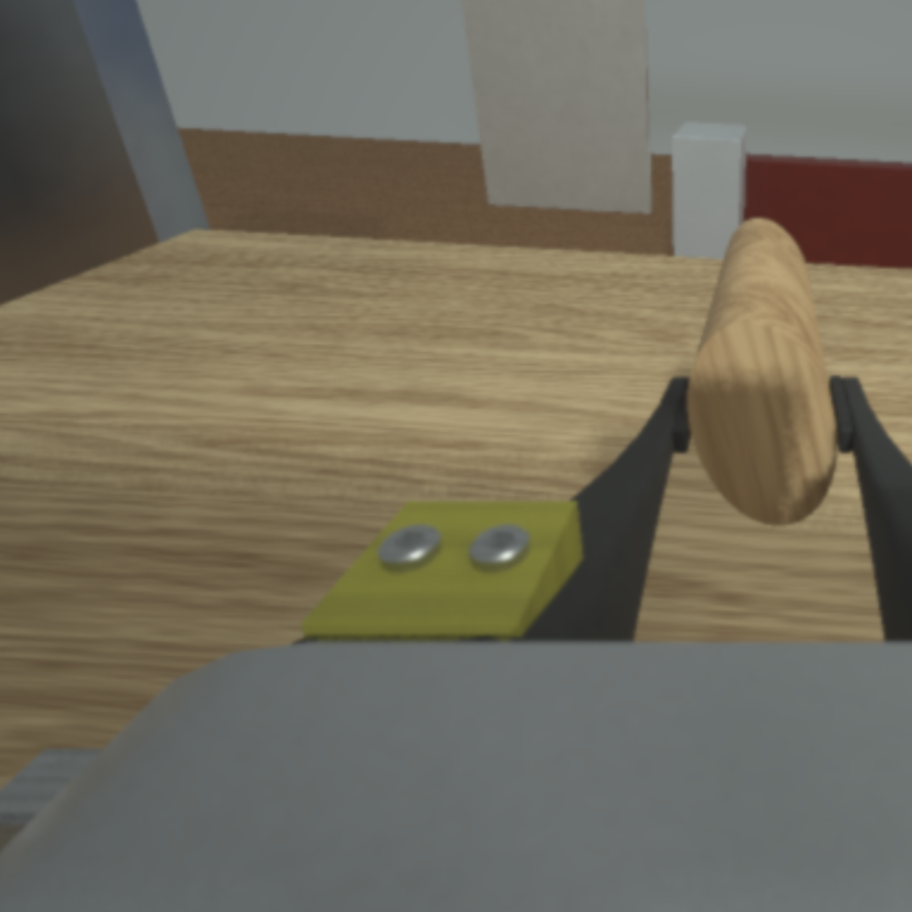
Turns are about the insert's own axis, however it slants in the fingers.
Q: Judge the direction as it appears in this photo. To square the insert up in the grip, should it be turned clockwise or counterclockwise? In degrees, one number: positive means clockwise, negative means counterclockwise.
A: 13
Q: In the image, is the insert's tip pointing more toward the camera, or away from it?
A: Away
